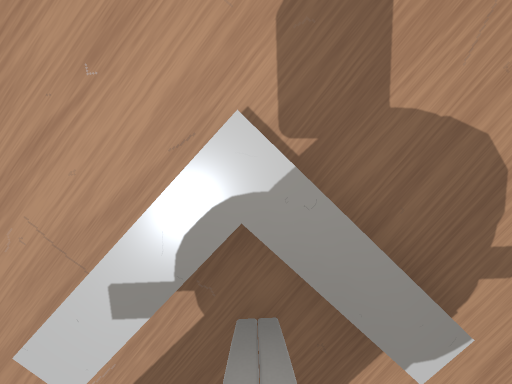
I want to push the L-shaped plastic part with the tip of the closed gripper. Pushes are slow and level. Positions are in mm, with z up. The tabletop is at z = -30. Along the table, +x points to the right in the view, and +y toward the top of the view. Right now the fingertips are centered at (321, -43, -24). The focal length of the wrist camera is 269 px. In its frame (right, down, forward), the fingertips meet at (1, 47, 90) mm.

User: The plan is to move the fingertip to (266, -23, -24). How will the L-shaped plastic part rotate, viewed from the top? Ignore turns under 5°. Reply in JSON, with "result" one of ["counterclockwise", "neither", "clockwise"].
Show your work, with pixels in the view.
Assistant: The push goes from (257, 332) to (86, 278).
In the view, it goes mostly left.
The center of mass is at (243, 267).
The push's line passes below the center of mass.
Pushing left, below the center of mass, turns it clockwise.
Answer: {"result": "clockwise"}
